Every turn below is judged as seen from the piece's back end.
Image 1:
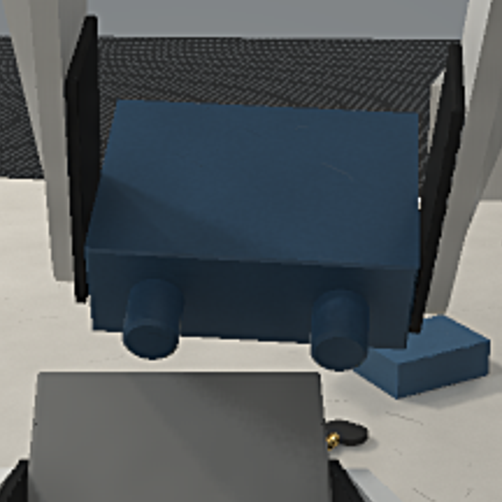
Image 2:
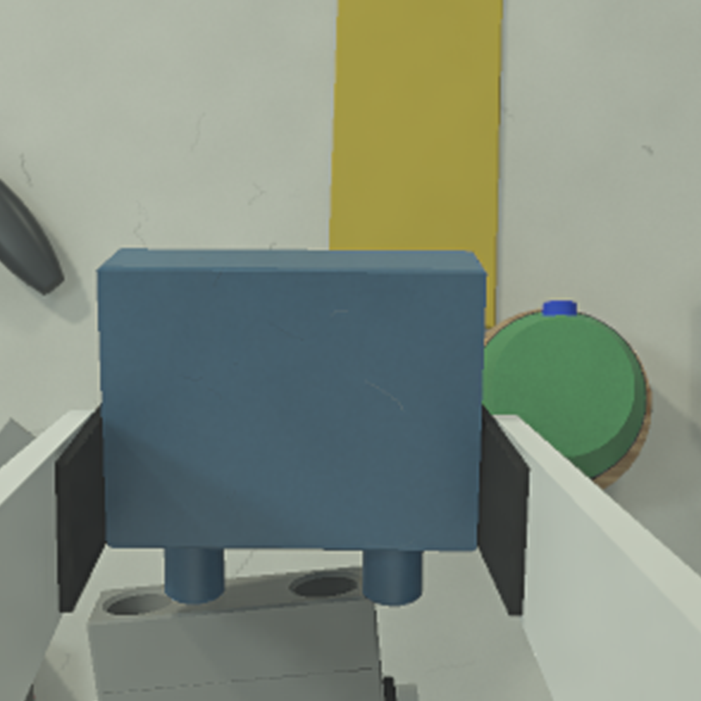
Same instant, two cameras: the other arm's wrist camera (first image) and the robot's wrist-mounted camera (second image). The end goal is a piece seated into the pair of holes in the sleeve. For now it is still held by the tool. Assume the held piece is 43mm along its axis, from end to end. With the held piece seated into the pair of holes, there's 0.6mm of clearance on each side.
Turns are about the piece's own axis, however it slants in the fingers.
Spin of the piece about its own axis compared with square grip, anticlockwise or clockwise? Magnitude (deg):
clockwise, 2°

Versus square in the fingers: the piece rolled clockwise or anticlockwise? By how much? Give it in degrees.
clockwise, 2°
